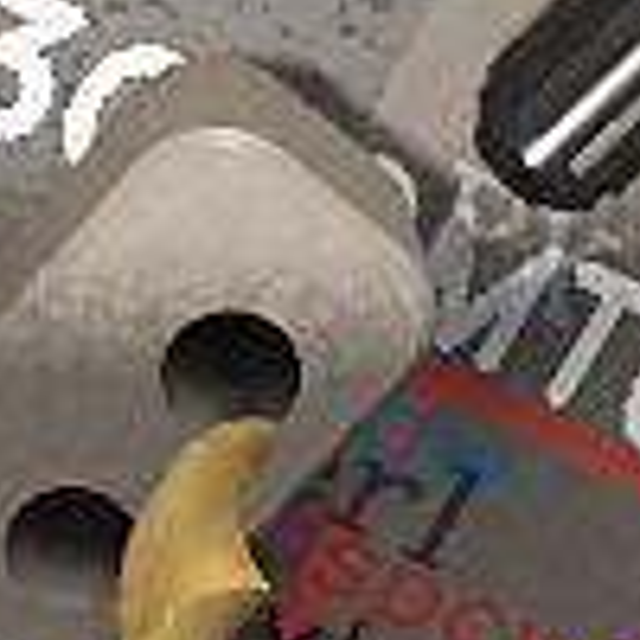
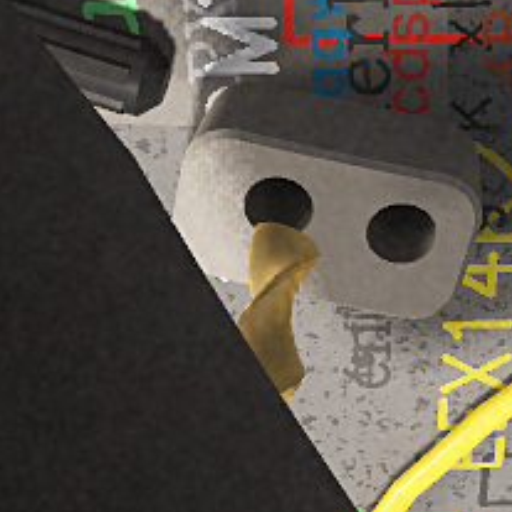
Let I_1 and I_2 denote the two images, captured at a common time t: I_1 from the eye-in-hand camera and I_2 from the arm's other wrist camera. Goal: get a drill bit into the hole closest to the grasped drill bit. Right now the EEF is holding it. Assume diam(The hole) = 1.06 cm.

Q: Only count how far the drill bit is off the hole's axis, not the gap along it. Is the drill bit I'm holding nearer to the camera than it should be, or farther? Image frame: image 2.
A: It's nearer than it should be.
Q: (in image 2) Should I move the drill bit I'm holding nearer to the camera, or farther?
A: I should move it farther.
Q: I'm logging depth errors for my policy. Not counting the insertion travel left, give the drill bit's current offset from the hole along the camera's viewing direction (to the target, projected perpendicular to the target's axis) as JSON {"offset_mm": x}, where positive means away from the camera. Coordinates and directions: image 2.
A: {"offset_mm": -0.8}
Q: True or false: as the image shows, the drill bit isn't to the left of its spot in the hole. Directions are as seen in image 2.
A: True
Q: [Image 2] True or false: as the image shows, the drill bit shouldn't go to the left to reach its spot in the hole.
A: False
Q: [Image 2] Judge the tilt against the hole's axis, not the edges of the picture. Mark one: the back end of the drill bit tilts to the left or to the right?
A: right
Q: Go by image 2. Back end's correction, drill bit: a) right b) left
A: b
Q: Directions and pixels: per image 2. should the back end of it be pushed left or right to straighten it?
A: left
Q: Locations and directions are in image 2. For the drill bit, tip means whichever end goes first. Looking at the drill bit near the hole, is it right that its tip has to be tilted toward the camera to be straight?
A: No
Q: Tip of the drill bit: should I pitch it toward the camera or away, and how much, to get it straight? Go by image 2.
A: Away, 3.7°
